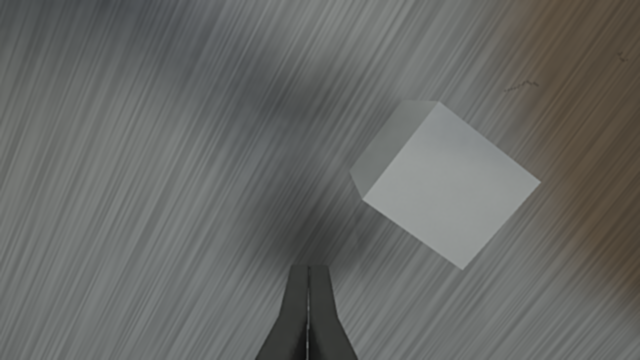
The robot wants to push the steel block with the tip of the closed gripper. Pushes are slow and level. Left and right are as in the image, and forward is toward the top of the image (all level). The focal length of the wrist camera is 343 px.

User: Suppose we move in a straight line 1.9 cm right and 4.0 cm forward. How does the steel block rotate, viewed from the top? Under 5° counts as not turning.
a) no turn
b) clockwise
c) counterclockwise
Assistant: b
